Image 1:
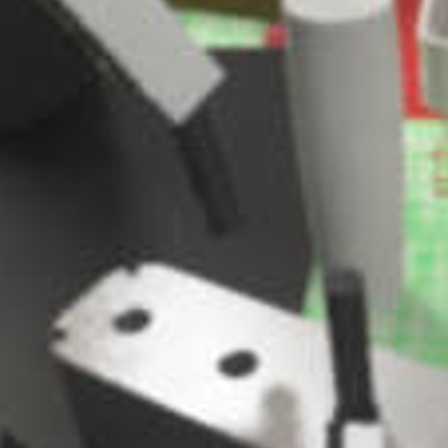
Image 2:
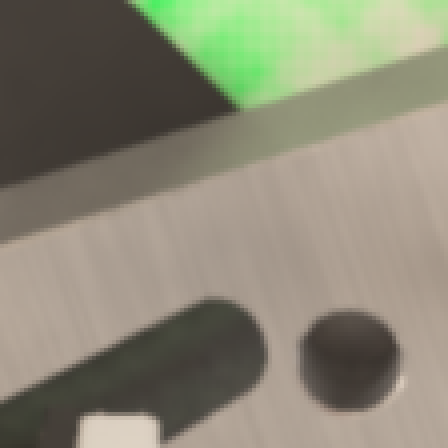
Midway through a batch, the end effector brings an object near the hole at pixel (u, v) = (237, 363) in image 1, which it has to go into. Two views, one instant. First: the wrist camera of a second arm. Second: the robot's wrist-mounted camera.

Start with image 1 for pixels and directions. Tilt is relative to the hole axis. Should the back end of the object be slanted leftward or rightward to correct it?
It should be slanted rightward.

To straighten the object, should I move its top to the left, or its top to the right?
Top to the right

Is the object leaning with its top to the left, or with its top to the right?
Top to the left

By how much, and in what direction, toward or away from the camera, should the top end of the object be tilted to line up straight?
19° toward the camera

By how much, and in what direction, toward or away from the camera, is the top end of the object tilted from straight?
19° away from the camera

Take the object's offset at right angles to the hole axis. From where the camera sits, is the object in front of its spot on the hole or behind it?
behind

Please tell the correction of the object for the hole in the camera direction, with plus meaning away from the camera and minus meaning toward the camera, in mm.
-12.6 mm

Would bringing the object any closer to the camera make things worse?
No

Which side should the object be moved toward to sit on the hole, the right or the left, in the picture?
left

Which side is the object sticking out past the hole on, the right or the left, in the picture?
right

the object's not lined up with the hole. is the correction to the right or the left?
to the left
